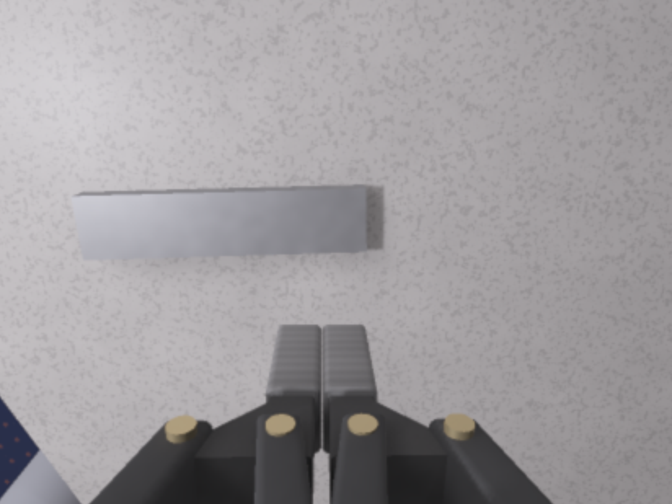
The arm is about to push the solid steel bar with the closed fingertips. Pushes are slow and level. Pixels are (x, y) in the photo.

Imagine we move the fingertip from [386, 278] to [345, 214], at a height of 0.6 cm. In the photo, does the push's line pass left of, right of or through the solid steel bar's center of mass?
Right of it

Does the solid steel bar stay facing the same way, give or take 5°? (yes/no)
no
